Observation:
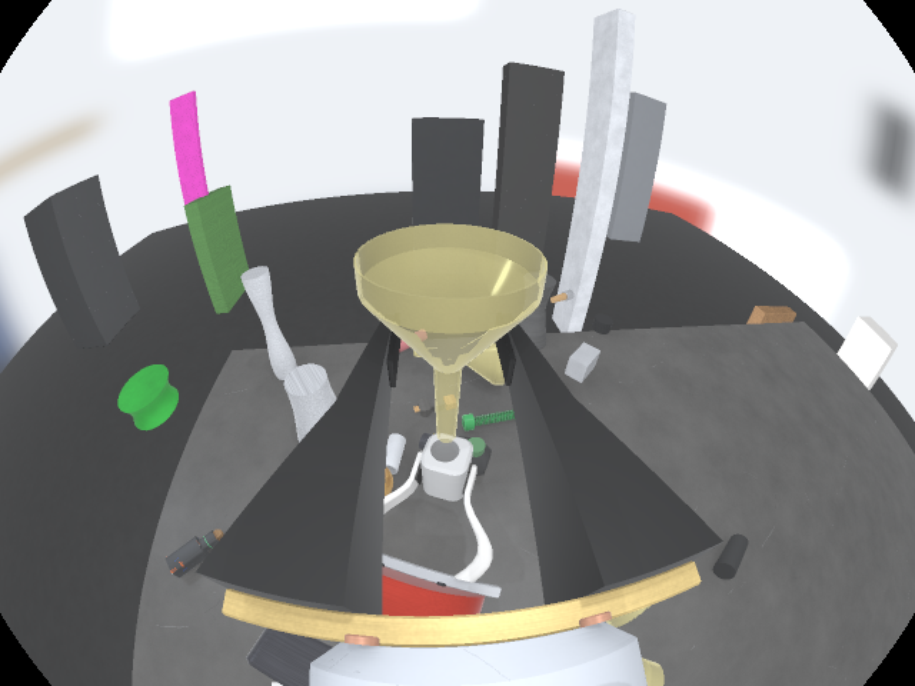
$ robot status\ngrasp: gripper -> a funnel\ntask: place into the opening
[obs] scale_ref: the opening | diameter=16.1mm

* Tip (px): (446, 435)
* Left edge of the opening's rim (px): (430, 449)
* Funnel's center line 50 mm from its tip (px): (448, 359)
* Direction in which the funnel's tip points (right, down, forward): [-0.04, 0.79, 0.61]
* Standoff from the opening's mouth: 20.6 mm
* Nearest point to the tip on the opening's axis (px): (445, 427)
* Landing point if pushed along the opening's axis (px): (445, 457)
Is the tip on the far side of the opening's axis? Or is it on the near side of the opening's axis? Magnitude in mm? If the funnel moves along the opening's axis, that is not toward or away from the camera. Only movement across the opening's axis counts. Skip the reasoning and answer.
Near side, 4.9 mm
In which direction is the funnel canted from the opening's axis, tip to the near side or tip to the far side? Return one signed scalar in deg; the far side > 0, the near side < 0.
0
